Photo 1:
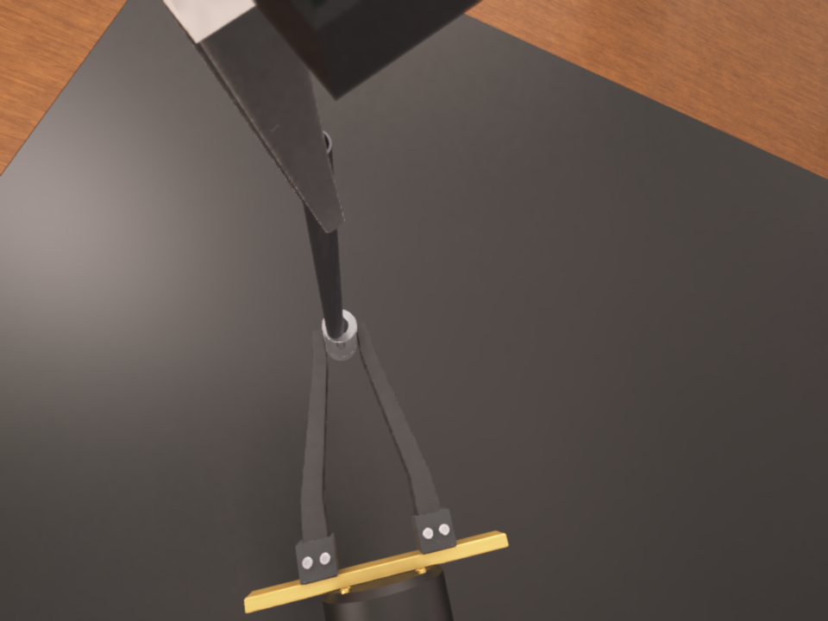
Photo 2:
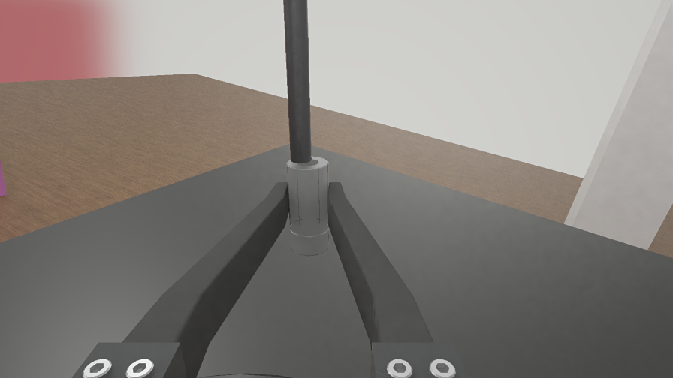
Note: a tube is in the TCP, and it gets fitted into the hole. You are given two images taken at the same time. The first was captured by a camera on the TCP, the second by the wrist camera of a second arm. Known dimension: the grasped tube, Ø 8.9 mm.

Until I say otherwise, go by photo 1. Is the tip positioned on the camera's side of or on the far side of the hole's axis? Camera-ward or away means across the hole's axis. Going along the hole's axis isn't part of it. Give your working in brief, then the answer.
Photo 1: tip at (335, 330), hole at (339, 325)
Photo 2: tip at (301, 160), hole at (307, 162)
Let g be the gap along the axis, d the offset away from photo 1's camera, and s the offset to the right in photo 1
s ≈ -2.4 mm
In photo 1 it looks -2.2 mm out along the axis: 0.3 g + 0.95 d + 0.01 s = -2.2
In photo 2 it looks 1.1 mm out along the axis: 0.95 g + 0.32 d - 0.04 s = 1.1
Solving: g = 2.0 mm, d = -2.9 mm
=> Camera's side

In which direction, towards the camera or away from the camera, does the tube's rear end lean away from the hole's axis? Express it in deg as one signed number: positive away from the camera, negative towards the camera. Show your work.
Tip at (335, 330)
50 mm back along its center line: (330, 295)
If it were straight, that would be at (330, 295)
The difference has a component of 0.0 px away from the camera
At about 2.25 px/mm, that's 0.0 / 2.25 = 0.0 mm
Its rear end leans asin(0.0 / 50) = 0° that way
=> 0
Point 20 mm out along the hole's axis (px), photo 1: (338, 313)
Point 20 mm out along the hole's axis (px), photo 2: (306, 116)
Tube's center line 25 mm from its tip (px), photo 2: (299, 100)
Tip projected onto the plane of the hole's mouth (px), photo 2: (301, 164)
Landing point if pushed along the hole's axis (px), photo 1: (335, 331)
